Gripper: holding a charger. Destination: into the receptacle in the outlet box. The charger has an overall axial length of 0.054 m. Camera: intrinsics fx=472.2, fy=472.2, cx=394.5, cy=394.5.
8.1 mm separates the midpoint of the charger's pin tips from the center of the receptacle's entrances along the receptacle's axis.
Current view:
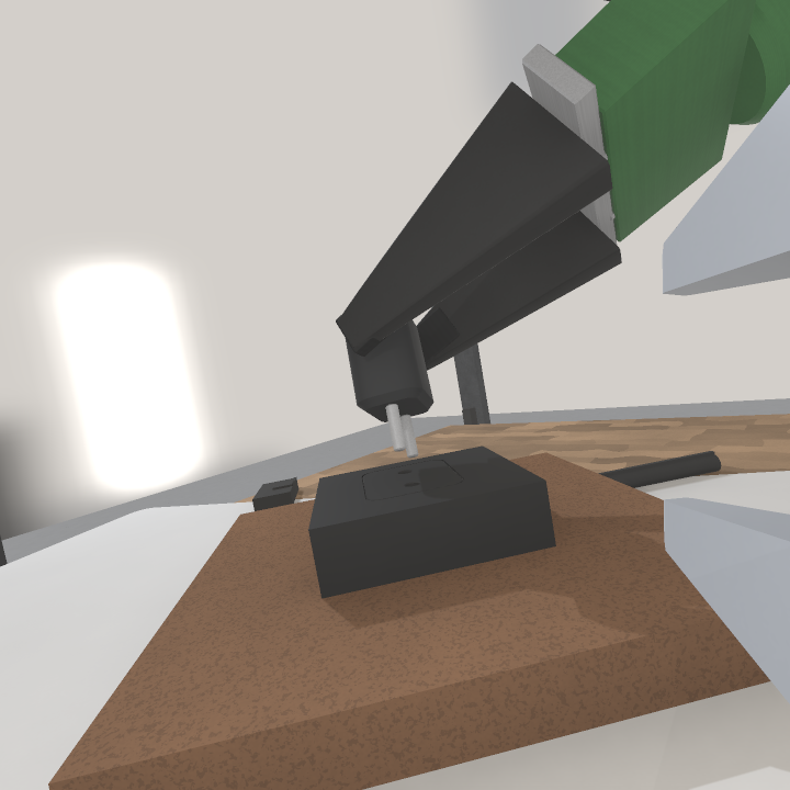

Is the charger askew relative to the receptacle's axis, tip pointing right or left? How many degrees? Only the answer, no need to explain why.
Right, 1°
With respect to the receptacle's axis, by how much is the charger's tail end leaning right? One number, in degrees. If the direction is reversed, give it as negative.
-1
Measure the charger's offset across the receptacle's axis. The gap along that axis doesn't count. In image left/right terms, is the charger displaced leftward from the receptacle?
No
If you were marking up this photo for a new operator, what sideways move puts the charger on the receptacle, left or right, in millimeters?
Left, 1 mm
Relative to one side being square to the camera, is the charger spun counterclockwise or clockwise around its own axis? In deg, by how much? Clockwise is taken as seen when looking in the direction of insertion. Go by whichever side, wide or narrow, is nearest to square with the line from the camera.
Clockwise, 12°
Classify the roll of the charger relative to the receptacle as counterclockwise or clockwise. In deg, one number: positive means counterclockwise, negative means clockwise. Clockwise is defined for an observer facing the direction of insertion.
-18
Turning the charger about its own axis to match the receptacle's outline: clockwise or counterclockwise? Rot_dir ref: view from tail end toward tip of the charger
Counterclockwise
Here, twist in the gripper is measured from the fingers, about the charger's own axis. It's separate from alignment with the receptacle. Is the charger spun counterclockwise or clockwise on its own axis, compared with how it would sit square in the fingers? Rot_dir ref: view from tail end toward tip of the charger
Counterclockwise
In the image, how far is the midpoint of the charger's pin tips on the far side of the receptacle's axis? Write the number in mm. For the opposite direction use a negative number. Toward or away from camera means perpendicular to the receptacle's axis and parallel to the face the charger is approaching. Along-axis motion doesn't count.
2
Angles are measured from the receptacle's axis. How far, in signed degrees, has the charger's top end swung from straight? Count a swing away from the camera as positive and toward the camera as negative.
+21°
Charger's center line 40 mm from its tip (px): (386, 352)
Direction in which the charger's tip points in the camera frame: [0.19, 0.94, -0.29]
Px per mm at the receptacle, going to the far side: 0.7
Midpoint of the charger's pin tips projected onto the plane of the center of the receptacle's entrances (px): (410, 475)
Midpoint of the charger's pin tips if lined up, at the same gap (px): (404, 455)
